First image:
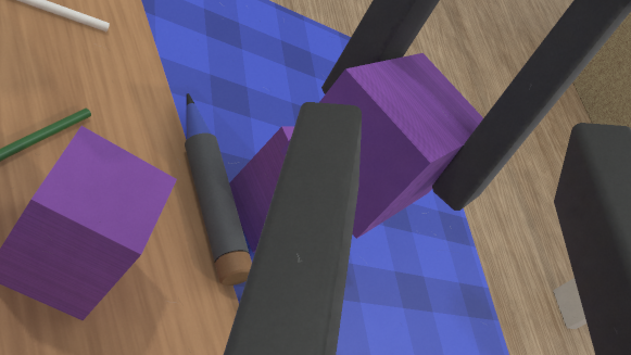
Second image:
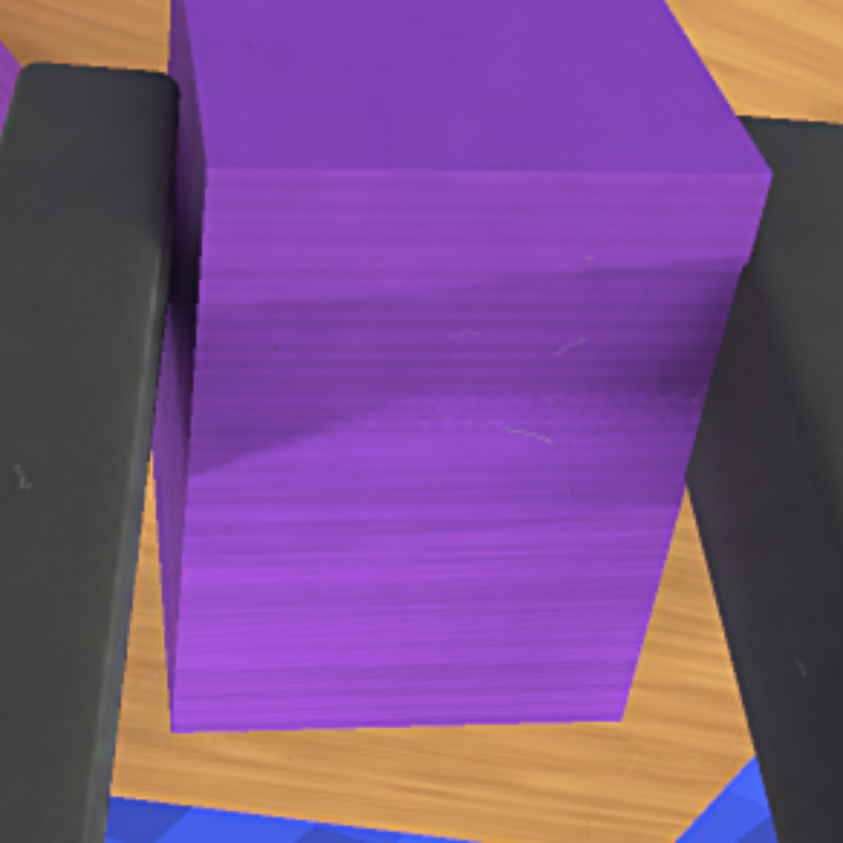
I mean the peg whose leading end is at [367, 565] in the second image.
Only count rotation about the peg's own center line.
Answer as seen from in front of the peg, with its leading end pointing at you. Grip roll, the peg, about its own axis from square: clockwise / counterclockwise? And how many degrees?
7° clockwise
